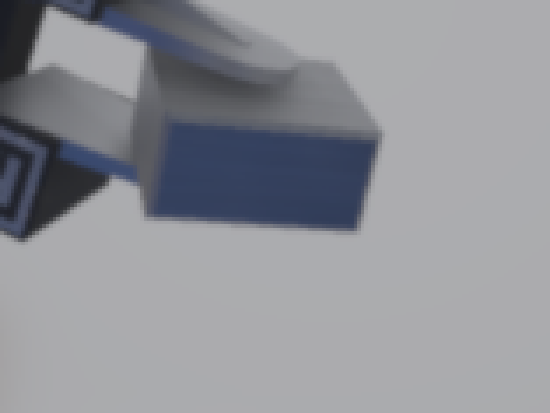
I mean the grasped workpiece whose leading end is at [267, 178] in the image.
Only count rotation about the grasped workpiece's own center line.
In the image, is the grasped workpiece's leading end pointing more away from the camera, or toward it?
Toward

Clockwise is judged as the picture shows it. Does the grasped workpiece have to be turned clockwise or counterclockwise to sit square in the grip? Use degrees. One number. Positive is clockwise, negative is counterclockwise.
7

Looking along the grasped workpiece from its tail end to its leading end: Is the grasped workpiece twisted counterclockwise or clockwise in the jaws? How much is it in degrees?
7 degrees clockwise
